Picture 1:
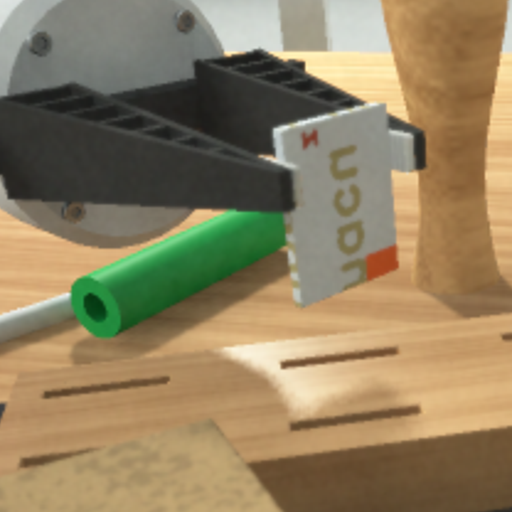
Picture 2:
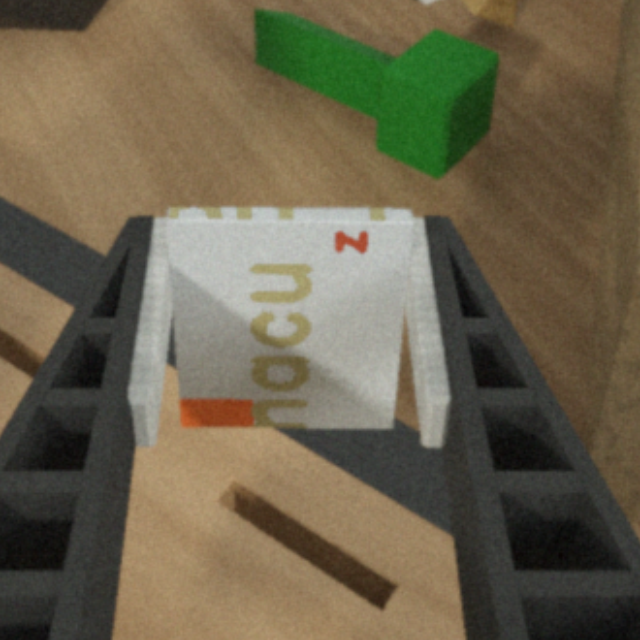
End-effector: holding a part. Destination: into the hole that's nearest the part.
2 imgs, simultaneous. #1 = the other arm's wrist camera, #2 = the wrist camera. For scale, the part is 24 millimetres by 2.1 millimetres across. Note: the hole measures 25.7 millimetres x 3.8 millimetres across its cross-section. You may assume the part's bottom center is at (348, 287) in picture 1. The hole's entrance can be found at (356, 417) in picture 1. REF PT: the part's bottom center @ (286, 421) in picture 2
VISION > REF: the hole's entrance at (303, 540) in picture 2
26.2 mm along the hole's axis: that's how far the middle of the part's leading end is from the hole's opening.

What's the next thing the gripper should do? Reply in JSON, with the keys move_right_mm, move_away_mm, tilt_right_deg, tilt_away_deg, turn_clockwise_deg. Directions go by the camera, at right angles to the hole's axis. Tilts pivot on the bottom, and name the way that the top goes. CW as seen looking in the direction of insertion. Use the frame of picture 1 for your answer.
{"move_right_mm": -0.7, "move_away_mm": -2.6, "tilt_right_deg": 1, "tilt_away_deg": 0, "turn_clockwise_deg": 35}
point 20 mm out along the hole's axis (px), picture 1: (347, 323)
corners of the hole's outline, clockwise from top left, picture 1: (289, 421), (419, 403), (422, 412), (290, 430)
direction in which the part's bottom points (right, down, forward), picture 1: [0.05, 0.90, 0.44]
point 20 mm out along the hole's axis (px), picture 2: (305, 443)
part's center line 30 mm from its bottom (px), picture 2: (289, 229)
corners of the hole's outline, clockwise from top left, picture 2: (233, 478), (397, 584), (381, 609), (216, 499)
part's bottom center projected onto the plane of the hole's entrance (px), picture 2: (286, 552)
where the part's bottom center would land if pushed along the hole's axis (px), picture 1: (359, 410)
